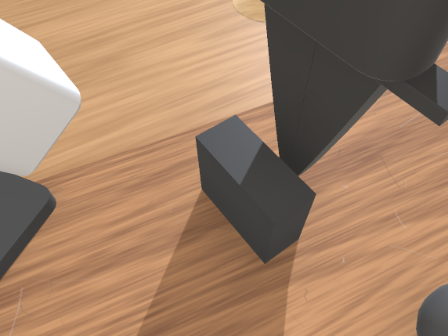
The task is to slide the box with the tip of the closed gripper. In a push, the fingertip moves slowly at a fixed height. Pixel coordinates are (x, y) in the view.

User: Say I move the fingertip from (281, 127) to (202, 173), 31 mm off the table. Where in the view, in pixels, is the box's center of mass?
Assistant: (250, 191)

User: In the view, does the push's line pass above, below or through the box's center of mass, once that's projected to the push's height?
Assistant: Above it

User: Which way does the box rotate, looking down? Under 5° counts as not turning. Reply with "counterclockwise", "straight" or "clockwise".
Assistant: counterclockwise
